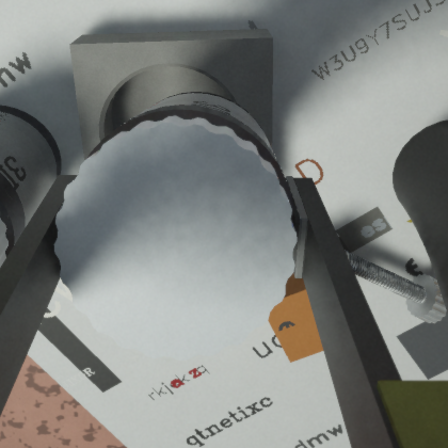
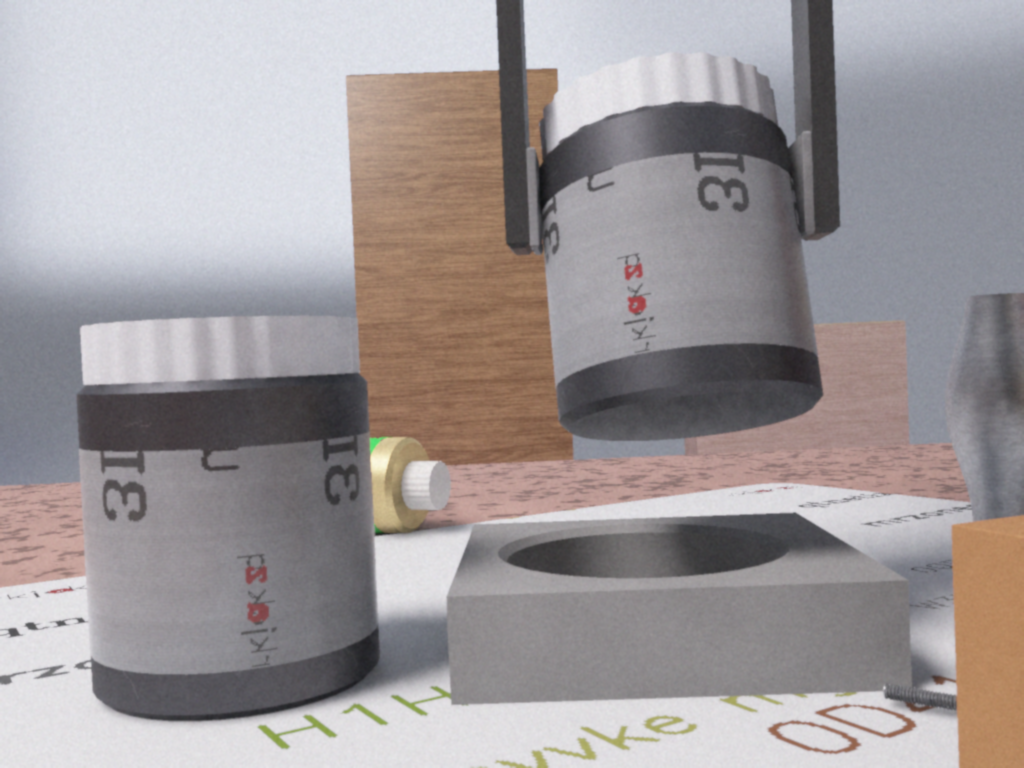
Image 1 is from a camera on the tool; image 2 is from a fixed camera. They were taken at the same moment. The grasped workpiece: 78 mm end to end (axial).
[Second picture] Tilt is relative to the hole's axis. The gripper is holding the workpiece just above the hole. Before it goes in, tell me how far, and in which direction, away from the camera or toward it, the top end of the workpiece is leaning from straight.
14 degrees, away from the camera

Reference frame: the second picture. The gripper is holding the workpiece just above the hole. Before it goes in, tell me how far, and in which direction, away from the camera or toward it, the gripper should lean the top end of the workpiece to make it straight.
14 degrees, toward the camera

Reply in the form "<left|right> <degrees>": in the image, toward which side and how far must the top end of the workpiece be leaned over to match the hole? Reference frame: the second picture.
right 4

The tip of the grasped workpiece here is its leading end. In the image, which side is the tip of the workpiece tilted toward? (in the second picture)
Right

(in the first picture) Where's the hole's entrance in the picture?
(171, 133)

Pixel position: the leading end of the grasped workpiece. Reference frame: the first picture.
(197, 166)

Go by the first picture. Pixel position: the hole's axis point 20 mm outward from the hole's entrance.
(168, 152)

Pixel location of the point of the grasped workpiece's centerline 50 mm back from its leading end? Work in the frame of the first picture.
(185, 205)

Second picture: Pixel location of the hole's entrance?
(641, 547)

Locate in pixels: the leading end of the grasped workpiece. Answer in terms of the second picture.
(689, 418)

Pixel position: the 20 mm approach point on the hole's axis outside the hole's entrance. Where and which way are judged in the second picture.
(637, 463)

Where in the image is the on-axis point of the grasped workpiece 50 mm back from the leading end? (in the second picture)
(666, 219)

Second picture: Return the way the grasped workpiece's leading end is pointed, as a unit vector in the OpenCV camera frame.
[0.07, 0.97, -0.22]

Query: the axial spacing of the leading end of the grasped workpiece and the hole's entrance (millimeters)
30.3 mm

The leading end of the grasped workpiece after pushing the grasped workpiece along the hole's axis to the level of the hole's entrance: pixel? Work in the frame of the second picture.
(694, 546)

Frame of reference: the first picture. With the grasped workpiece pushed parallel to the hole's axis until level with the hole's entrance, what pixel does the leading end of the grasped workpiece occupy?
(198, 135)
